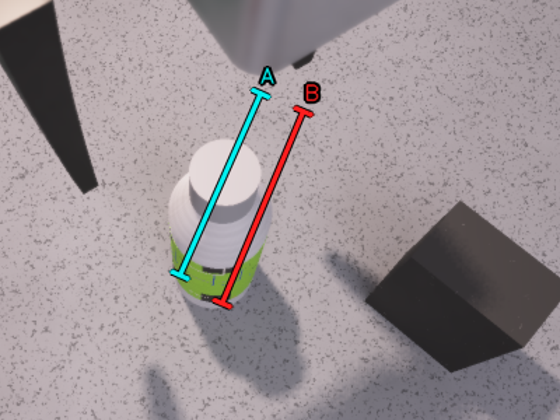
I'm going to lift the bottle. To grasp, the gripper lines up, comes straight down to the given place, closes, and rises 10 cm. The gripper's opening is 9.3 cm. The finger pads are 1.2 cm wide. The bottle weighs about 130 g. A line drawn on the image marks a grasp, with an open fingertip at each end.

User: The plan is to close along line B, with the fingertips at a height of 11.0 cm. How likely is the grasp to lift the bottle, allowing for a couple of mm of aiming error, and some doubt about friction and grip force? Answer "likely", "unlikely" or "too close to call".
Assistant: unlikely
